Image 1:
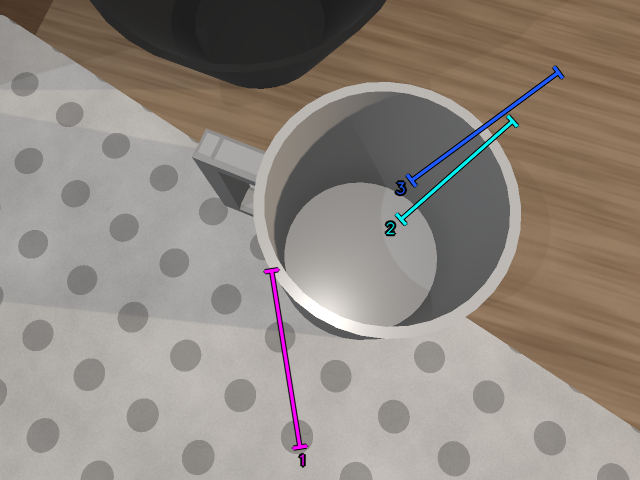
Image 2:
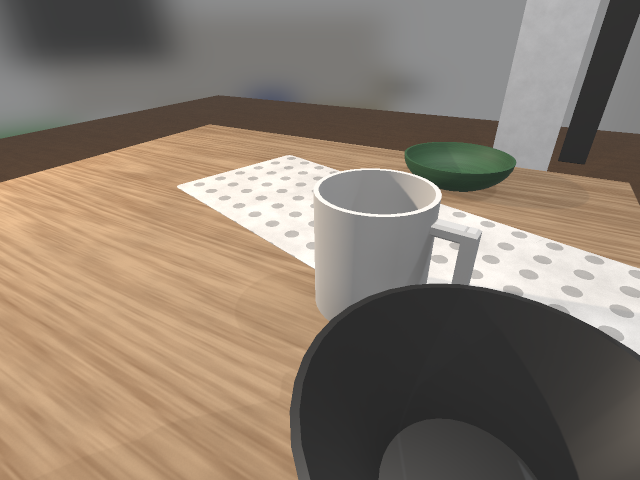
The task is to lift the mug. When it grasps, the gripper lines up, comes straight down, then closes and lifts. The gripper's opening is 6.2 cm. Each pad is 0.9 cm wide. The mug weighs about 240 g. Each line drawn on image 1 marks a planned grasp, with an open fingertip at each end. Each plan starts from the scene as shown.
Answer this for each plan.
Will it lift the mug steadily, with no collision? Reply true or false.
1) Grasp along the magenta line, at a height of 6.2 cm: false
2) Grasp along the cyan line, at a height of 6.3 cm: true
